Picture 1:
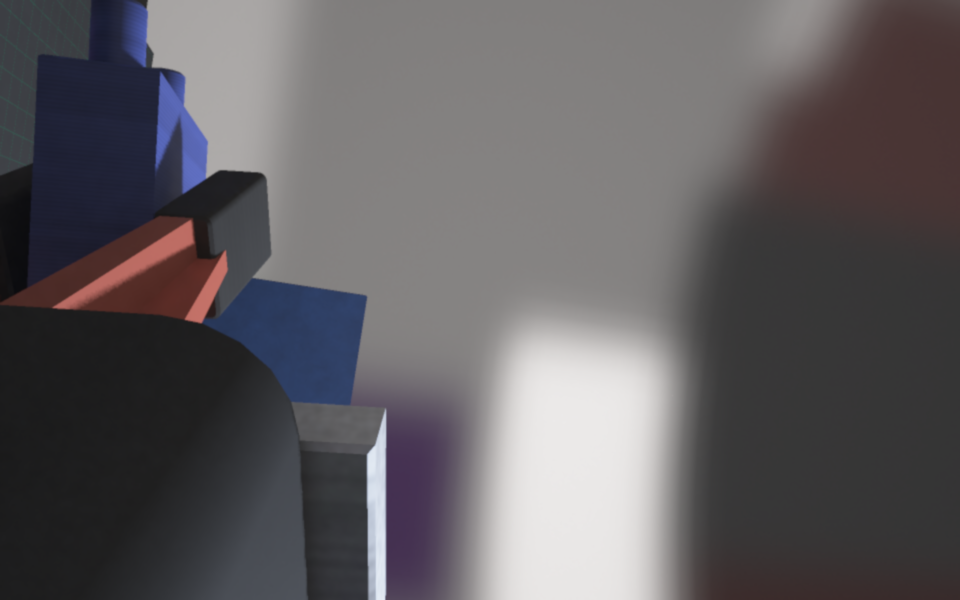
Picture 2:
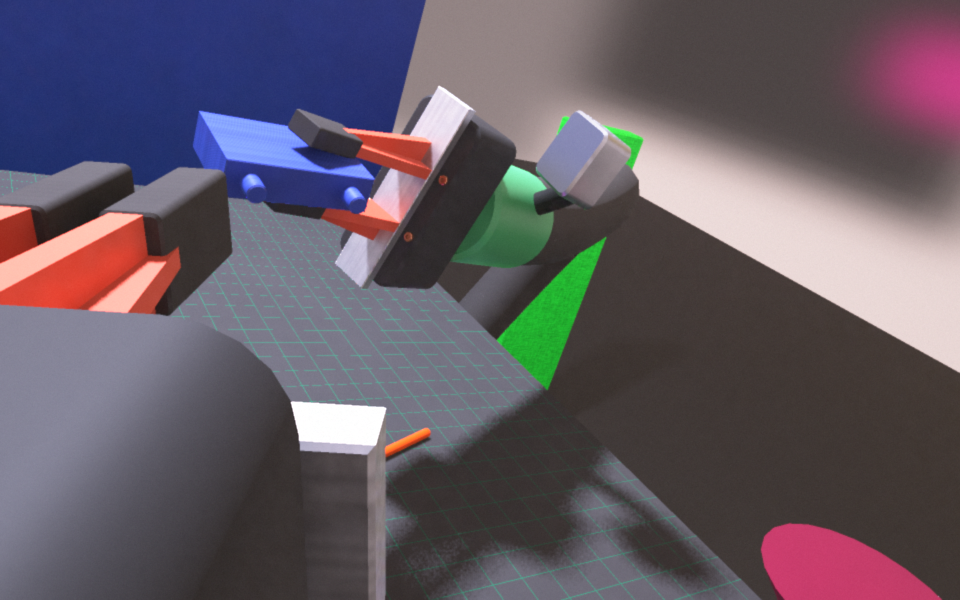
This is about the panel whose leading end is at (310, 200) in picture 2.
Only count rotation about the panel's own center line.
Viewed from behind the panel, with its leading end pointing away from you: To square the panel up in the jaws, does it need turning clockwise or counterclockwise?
counterclockwise
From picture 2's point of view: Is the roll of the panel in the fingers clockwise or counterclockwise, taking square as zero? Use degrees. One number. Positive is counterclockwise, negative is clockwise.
15
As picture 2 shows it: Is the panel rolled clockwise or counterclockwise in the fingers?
counterclockwise
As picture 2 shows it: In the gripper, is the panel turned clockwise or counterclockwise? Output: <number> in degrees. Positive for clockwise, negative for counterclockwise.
-15
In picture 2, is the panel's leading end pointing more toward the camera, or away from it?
toward
